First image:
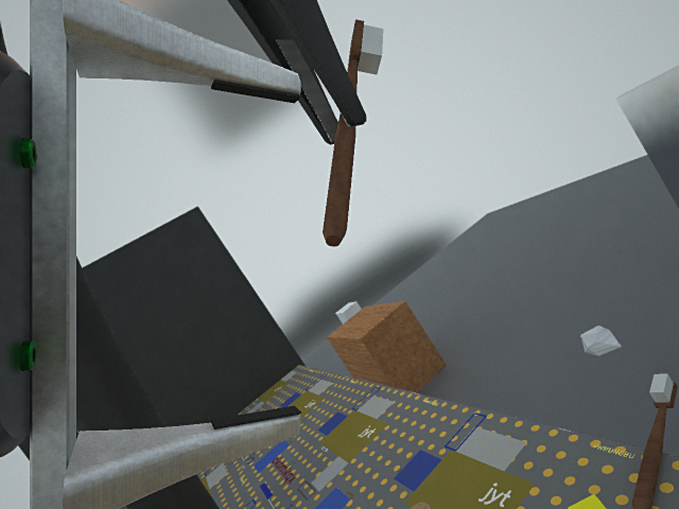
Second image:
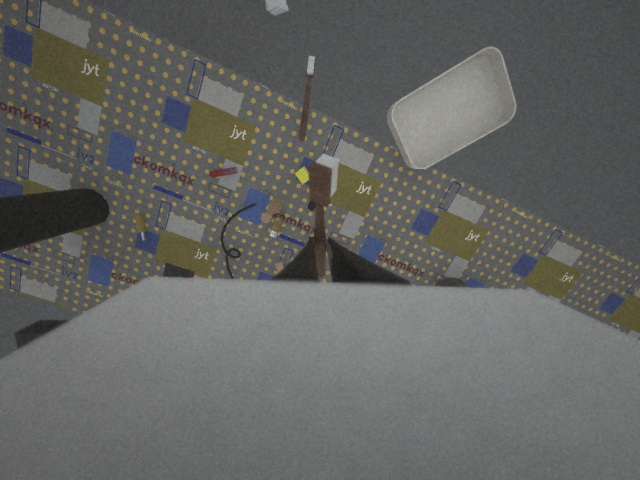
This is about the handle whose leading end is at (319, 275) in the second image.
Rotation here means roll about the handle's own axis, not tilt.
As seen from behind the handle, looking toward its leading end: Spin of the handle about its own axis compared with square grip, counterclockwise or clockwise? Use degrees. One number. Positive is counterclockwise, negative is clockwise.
-29.5

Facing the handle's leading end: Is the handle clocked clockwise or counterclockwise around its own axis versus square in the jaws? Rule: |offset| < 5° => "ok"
counterclockwise

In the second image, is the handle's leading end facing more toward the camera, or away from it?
away
